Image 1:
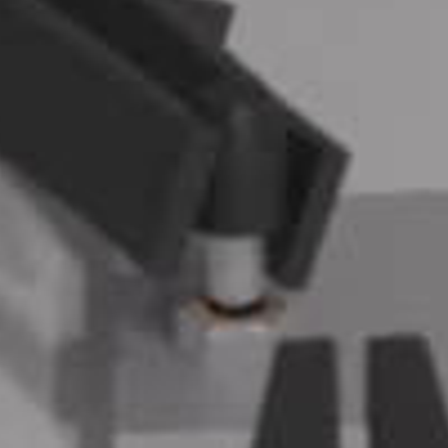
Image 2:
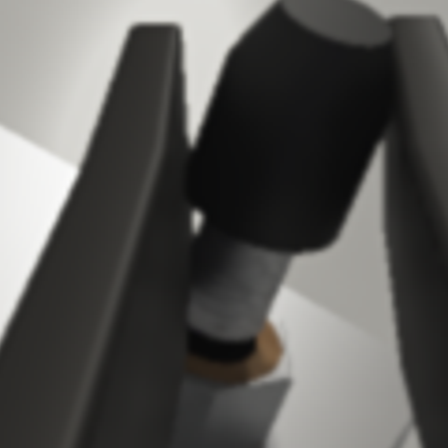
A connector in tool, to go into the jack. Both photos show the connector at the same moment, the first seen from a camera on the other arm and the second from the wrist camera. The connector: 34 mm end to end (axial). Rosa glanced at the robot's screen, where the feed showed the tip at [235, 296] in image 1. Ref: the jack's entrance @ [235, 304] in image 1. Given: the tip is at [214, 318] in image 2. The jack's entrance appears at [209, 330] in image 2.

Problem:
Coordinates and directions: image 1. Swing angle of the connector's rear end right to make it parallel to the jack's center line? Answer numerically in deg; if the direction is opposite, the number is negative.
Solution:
-0.3
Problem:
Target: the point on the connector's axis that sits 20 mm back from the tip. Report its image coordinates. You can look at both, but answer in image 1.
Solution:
[234, 180]
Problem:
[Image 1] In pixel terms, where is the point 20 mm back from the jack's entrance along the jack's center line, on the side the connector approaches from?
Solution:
[233, 189]
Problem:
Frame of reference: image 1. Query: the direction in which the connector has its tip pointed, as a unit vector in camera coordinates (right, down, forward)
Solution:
[0.02, 0.85, 0.53]
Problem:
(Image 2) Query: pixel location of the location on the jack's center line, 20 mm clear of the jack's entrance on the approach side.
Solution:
[277, 163]
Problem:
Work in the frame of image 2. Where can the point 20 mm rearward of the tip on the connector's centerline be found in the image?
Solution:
[282, 148]
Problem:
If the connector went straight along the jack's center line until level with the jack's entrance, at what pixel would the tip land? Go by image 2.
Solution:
[209, 330]
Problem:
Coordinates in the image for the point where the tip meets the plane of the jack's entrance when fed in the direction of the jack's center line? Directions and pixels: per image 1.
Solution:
[235, 304]
